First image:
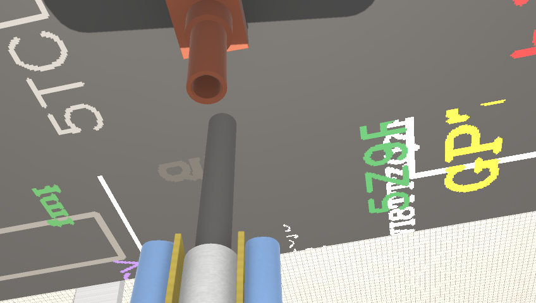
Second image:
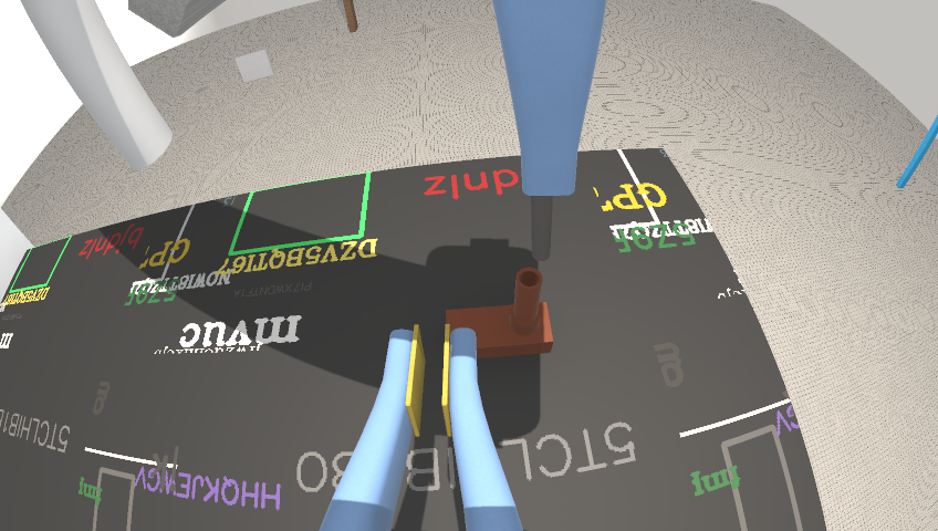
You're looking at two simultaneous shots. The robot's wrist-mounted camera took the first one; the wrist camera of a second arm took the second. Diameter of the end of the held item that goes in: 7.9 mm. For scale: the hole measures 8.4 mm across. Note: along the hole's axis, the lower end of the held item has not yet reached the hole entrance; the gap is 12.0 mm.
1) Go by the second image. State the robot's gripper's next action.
Tilt the held item's rear end 3.5° right and 2.6° away from the camera, pivoting on its tip. Shift the held item 0.0039 m left and 0.0048 m towards the camera. Then slide it straight in.
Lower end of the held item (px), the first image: [222, 124]
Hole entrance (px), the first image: [206, 88]
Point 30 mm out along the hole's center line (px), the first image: [204, 157]
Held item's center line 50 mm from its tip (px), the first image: [212, 261]
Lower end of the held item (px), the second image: [541, 253]
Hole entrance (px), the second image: [529, 277]
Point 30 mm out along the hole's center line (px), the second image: [533, 232]
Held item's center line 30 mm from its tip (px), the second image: [541, 205]
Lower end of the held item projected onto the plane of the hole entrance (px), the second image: [538, 270]
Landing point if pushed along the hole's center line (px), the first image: [222, 99]
